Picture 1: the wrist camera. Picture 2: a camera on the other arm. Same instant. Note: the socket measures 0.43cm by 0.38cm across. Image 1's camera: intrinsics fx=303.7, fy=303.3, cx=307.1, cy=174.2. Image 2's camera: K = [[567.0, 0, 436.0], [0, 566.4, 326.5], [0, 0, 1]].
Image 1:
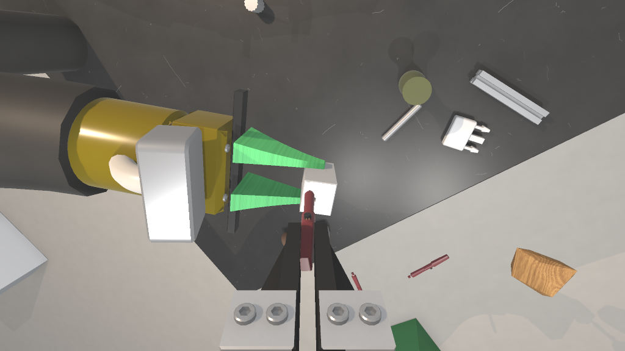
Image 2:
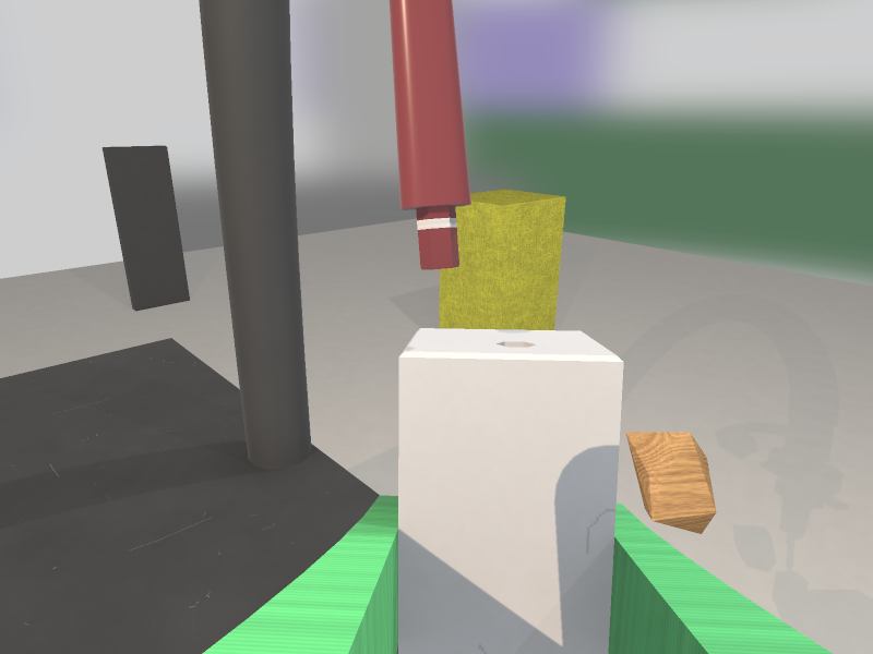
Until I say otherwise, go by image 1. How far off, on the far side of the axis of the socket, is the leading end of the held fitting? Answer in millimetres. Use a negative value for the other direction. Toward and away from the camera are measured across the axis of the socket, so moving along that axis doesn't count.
-8.4

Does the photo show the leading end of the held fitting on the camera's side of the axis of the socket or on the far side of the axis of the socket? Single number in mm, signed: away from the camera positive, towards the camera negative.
-8.4
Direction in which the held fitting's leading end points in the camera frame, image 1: [0.03, -0.32, 0.95]
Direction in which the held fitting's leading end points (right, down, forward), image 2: [0.08, 0.99, 0.15]
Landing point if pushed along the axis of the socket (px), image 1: (309, 186)
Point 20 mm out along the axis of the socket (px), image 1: (312, 217)

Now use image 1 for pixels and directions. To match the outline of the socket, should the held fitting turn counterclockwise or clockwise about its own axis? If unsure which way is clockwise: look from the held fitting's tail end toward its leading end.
Clockwise
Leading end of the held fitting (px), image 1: (309, 193)
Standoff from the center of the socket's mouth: 8.1 mm
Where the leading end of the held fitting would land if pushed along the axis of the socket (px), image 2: (439, 347)

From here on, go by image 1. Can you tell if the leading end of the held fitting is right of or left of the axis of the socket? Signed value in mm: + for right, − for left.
-1.6
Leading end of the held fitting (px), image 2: (440, 268)
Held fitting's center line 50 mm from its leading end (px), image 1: (307, 241)
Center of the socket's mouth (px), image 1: (312, 199)
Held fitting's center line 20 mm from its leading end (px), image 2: (424, 58)
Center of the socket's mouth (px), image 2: (516, 344)

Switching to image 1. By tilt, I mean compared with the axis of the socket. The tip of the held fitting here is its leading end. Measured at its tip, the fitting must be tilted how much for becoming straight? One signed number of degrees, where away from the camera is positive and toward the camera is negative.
-5°

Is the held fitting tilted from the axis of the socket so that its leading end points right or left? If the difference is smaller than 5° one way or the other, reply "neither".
neither

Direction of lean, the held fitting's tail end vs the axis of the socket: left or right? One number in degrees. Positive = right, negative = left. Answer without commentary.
-1
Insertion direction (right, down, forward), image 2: [-0.01, 0.99, 0.13]
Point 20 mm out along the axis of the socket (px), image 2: (521, 151)

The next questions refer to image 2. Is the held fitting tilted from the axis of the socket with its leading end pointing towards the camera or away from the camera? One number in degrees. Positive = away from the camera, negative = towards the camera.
2

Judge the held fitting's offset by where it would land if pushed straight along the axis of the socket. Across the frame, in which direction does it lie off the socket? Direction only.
left

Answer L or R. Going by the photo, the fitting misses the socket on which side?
L

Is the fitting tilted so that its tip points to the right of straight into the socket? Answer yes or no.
yes

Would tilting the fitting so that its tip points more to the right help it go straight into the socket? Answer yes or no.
no
